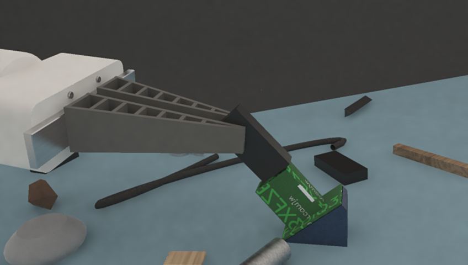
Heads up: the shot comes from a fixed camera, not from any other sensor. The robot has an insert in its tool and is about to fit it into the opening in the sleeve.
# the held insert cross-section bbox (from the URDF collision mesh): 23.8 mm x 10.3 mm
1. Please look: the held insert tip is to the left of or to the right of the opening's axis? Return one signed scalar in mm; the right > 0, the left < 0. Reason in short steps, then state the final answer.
Tip at [277, 169], opening at [272, 176]
Gap along the axis ≈ 2.3 mm
Pushed straight in, it lands at [280, 172]
Its miss has a component of 8.2 px to the right
Scale that way ≈ 1.47 px/mm
Offset = 8.2 / 1.47 = 5.6 mm
So: 5.6
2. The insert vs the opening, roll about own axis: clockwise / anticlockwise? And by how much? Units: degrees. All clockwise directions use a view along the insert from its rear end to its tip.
clockwise, 3 degrees
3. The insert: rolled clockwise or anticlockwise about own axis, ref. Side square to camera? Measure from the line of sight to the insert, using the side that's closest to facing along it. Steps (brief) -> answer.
Across its tip, its midline runs from [265, 179] to [290, 160]
Square to the camera, that would run from [265, 182] to [290, 157]
So it's rolled about 28° clockwise
So: clockwise
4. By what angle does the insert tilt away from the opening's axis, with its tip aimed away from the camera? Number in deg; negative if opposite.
4
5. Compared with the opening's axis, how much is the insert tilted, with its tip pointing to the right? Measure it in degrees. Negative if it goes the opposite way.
2
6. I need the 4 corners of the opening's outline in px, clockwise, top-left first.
[261, 181], [287, 162], [284, 169], [257, 189]
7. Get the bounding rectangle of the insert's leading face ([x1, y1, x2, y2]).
[263, 156, 291, 183]
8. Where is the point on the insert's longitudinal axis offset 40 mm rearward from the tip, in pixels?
[236, 127]
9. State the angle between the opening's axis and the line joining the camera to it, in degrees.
77 degrees
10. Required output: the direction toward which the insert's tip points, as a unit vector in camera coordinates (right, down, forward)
[0.69, 0.71, 0.14]
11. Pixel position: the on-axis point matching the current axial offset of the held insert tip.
[270, 173]
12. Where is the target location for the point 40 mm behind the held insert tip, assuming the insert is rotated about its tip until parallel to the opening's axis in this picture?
[237, 126]
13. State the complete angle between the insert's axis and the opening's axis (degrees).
4 degrees
